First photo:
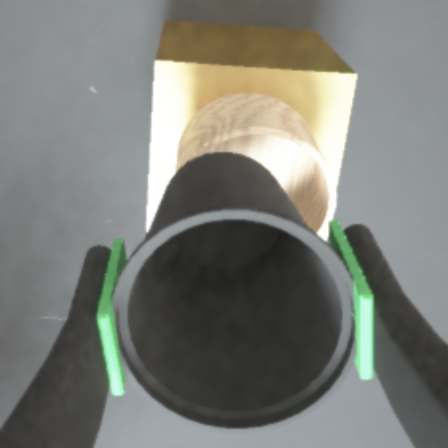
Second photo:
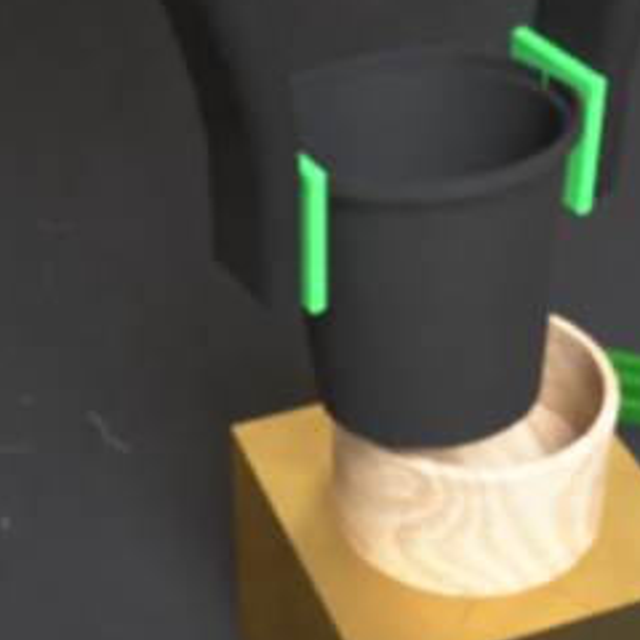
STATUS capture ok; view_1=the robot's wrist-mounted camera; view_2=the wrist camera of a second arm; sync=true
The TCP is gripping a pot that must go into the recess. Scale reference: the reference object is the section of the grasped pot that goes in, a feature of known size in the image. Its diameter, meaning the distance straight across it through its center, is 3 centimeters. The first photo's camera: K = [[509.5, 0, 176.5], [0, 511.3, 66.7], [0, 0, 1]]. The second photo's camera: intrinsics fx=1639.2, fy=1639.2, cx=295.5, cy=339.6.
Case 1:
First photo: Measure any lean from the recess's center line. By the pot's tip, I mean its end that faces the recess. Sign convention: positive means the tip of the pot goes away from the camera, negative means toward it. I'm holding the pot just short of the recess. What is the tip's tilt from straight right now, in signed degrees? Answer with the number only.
8
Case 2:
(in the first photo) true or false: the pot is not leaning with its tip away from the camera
false
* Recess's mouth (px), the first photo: (254, 202)
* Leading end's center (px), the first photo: (223, 211)
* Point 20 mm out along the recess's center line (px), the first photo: (266, 257)
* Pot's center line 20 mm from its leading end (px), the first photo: (227, 258)
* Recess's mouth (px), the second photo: (474, 380)
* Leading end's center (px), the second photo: (429, 384)
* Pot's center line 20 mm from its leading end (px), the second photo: (423, 254)
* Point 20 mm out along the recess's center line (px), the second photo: (483, 261)
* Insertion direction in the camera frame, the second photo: [0.01, 0.79, 0.62]
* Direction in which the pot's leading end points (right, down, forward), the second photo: [0.08, 0.85, 0.52]
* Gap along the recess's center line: 2.7 mm
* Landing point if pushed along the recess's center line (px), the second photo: (428, 399)
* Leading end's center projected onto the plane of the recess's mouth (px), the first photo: (222, 205)
